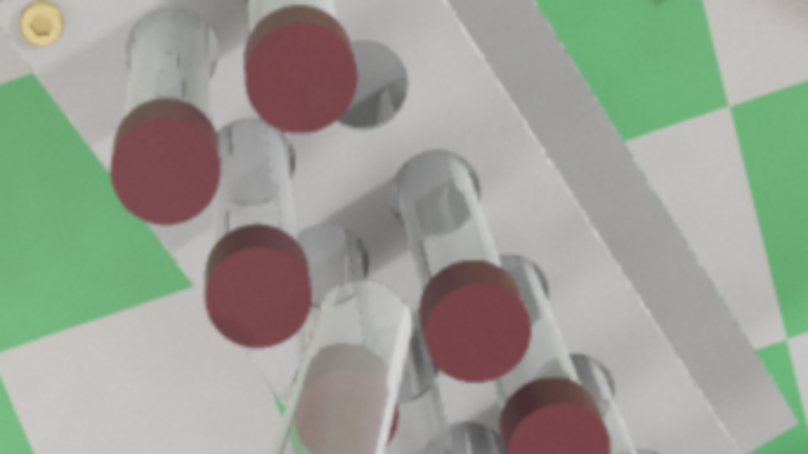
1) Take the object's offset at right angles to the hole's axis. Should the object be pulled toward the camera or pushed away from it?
pulled
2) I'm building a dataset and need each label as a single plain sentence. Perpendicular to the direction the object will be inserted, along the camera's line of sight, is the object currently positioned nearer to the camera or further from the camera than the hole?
It is positioned further from the camera.
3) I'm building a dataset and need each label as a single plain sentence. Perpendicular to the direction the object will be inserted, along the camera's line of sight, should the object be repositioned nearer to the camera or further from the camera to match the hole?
It should be repositioned nearer to the camera.
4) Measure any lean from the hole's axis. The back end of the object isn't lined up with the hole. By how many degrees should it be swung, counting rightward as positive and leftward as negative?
+10°
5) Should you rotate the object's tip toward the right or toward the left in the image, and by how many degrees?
Toward the left, 10°
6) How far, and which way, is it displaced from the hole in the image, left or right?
6 mm left
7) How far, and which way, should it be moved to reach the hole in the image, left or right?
6 mm right
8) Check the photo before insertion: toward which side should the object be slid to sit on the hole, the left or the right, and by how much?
The right, 6 mm
